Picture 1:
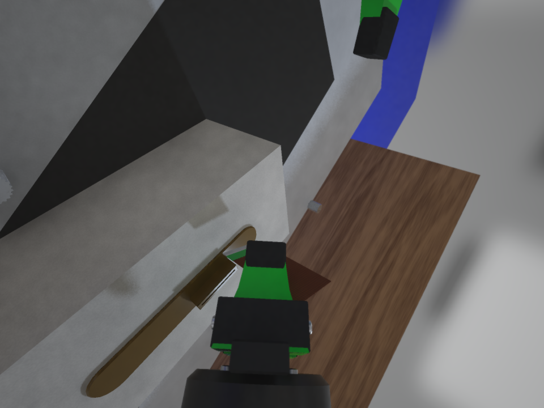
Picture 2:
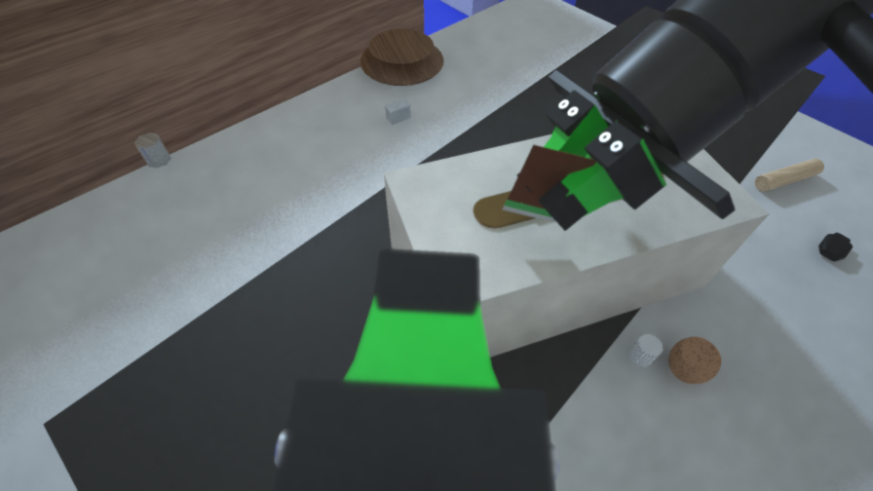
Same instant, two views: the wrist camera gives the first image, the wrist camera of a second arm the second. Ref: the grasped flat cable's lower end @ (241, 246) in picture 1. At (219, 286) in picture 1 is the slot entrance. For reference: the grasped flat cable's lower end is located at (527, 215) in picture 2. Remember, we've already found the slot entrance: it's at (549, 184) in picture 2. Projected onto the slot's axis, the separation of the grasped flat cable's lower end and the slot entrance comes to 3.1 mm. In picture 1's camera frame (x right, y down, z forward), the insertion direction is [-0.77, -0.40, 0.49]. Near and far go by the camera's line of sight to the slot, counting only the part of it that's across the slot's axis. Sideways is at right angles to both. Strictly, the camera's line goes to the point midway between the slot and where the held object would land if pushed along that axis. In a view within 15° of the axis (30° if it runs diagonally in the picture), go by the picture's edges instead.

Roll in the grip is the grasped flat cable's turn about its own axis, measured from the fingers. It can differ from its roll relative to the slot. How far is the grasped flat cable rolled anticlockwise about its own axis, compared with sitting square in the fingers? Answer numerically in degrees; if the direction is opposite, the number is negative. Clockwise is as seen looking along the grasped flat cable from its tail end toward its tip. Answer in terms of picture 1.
-30

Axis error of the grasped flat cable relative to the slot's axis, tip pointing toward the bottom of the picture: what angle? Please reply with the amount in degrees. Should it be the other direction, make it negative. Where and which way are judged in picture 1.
1

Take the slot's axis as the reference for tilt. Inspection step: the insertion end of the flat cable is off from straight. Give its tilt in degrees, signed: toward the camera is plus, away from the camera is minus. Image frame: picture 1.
-13°

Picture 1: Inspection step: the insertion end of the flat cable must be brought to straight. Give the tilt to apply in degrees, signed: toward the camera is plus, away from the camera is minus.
13°

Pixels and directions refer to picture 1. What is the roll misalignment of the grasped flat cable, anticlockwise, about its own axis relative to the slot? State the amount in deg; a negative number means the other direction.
-31

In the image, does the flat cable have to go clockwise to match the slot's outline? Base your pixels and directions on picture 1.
No.
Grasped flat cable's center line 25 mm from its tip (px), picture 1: (270, 264)
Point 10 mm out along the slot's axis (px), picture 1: (229, 296)
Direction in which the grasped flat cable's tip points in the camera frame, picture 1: [-0.71, -0.26, 0.65]
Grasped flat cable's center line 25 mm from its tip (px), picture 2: (542, 190)
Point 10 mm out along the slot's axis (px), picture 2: (552, 171)
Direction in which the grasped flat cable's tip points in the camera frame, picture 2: [-0.11, 0.42, 0.90]
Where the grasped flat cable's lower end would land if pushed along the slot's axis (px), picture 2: (526, 219)
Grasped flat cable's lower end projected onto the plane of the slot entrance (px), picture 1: (237, 244)

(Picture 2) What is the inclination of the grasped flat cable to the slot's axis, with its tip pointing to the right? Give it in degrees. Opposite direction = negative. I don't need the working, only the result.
-9
